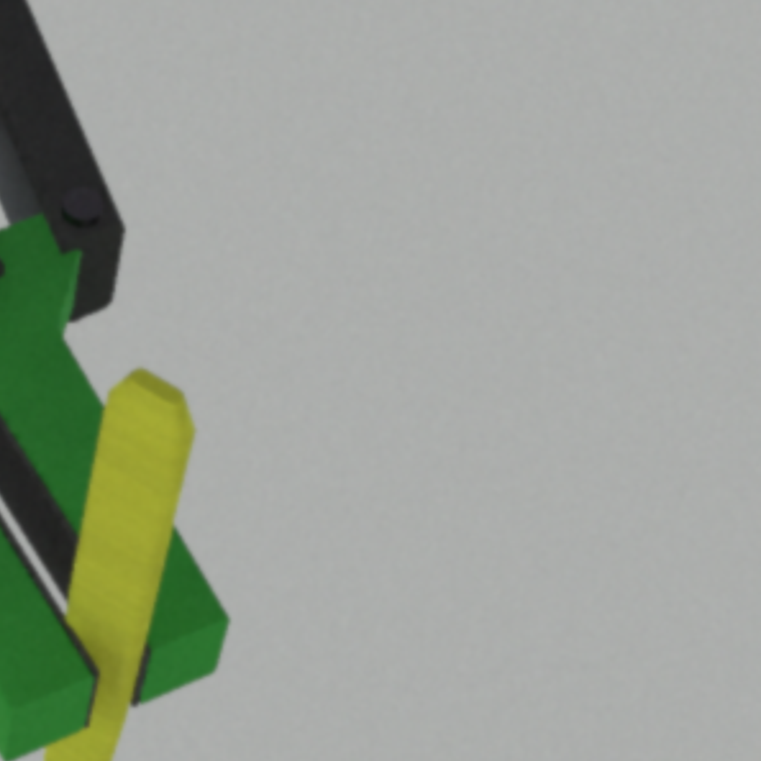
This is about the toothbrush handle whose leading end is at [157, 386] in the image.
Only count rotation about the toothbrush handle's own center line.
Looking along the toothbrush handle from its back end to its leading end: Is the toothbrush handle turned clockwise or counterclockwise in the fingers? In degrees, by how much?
Clockwise, 28 deg
